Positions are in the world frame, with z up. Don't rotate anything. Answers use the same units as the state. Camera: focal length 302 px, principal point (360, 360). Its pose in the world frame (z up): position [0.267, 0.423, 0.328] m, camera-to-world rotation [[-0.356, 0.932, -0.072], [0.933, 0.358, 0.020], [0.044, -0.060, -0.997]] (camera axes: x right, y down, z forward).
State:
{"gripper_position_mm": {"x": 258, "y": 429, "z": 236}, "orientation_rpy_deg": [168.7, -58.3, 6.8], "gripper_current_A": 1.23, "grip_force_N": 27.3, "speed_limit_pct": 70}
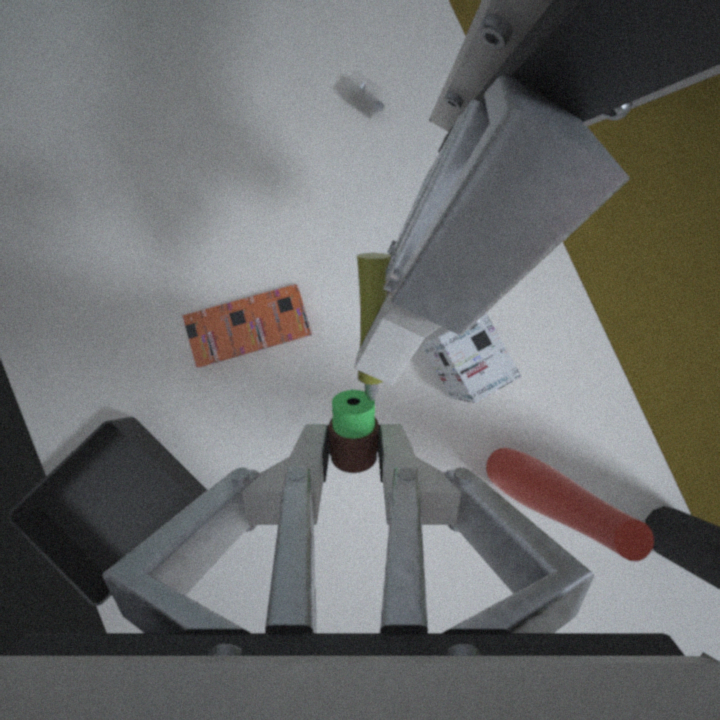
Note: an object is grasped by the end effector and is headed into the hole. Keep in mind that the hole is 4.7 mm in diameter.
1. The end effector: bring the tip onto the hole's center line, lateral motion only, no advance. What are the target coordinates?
{"x": 260, "y": 423, "z": 235}
